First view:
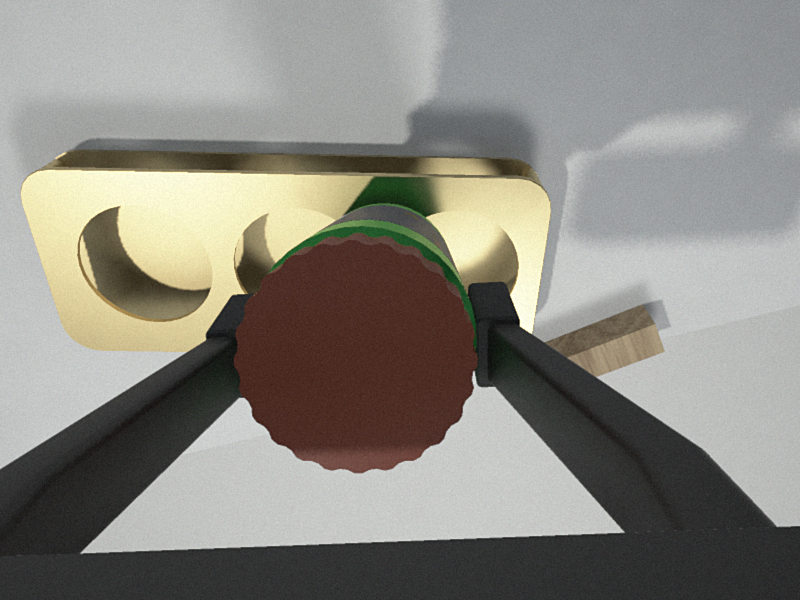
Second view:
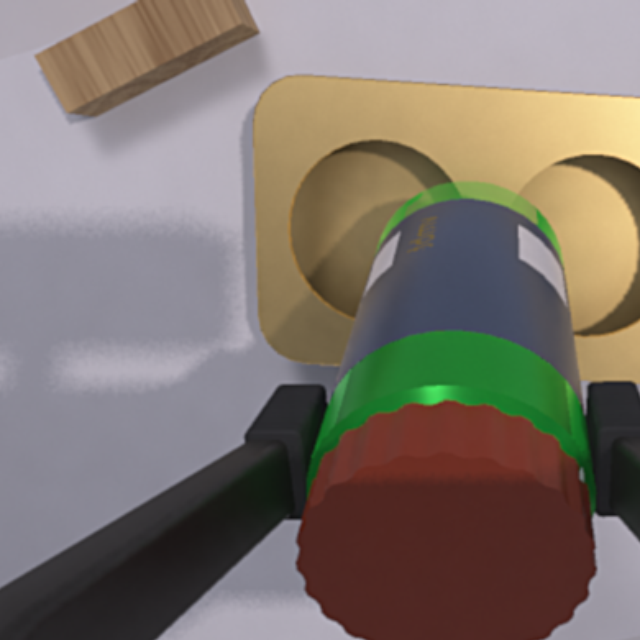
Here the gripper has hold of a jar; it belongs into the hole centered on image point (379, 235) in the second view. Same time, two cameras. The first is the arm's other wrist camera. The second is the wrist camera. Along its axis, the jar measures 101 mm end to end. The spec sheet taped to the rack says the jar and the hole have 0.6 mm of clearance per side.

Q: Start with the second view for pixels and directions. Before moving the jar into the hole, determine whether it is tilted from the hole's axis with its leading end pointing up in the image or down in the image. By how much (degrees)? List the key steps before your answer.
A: Leading end at (470, 268)
50 mm back along its center line: (461, 378)
If it were straight, that would be at (457, 300)
The difference has a component of 80.6 px down in the image
At about 4.97 px/mm, that's 80.6 / 4.97 = 16.2 mm
Its rear end leans asin(16.2 / 50) = 19° that way, so its leading end points up in the image
Final answer: Up, 19 deg
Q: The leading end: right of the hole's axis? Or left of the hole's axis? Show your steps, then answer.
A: Leading end at (470, 268), hole at (379, 235)
Gap along the axis ≈ 11.4 mm
Pushed straight in, it lands at (472, 263)
Its miss has a component of 92.3 px right
Scale that way ≈ 3.75 px/mm
Offset = 92.3 / 3.75 = 24.6 mm
Final answer: Right
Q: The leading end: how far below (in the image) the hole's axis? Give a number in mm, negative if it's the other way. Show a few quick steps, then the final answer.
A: Leading end at (470, 268), hole at (379, 235)
Gap along the axis ≈ 11.4 mm
Pushed straight in, it lands at (472, 263)
Its miss has a component of 28.0 px down in the image
Scale that way ≈ 3.8 px/mm
Offset = 28.0 / 3.8 = 7.4 mm
Final answer: +7.4
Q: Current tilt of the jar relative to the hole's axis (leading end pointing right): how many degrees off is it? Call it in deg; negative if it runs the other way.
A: 0
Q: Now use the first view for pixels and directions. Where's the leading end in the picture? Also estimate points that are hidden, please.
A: (384, 271)
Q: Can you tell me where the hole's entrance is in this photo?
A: (453, 271)
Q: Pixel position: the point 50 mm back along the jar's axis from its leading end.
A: (374, 302)
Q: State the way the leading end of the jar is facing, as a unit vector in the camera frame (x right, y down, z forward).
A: [0.02, -0.21, 0.98]
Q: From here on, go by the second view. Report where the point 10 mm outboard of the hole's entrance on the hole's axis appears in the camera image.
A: (372, 238)
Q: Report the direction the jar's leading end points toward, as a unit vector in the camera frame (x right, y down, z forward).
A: [0.00, -0.58, 0.82]
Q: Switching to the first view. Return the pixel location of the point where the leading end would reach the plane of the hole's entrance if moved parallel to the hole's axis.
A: (385, 256)
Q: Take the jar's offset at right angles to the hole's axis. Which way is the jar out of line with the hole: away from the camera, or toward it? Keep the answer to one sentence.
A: It is out of line toward the camera.
